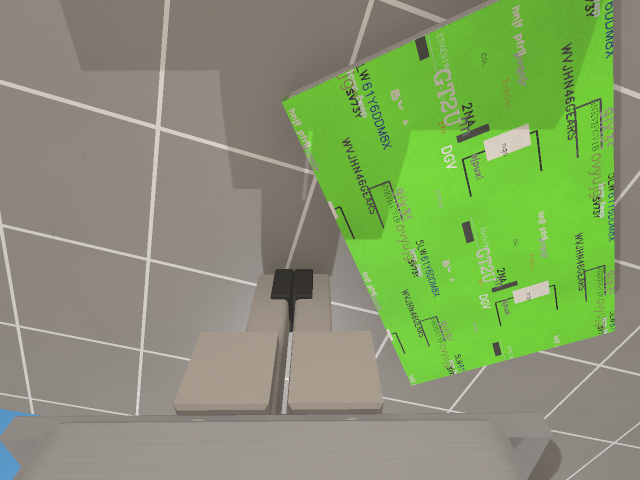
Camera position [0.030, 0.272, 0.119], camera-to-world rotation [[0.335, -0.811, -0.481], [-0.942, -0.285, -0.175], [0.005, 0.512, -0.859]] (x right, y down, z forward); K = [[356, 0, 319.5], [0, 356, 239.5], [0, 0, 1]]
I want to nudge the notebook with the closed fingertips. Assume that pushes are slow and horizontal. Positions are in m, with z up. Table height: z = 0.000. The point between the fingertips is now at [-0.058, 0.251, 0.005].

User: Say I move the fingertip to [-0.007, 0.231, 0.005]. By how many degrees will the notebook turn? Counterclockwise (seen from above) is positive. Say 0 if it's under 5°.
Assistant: -24
